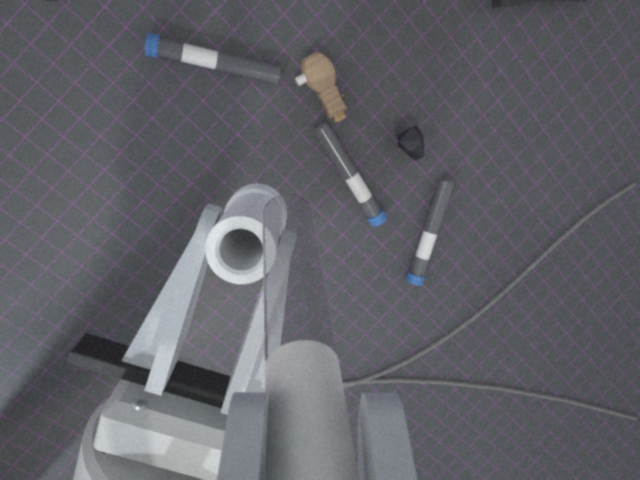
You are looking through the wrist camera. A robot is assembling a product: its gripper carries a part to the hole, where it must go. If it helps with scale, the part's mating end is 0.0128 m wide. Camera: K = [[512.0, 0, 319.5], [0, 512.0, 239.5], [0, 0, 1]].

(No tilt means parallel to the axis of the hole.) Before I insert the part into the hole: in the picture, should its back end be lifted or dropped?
Lifted
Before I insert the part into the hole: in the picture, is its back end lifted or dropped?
Dropped
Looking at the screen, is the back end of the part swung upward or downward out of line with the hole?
downward
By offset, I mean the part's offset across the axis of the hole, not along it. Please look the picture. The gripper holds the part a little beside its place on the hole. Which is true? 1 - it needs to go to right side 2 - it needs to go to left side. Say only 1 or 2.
2
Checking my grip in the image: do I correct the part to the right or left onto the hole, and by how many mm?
Left, 16 mm
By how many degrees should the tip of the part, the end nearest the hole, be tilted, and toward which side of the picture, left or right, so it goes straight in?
4.2° to the right
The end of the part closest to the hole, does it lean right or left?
It leans left.
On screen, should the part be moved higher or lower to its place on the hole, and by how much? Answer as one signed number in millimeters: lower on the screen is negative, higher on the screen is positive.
-17 mm
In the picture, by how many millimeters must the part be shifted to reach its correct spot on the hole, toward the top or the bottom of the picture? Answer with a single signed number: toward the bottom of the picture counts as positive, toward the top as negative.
+17 mm
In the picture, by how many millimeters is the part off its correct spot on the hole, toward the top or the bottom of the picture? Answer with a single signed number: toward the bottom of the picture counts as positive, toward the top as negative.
-17 mm
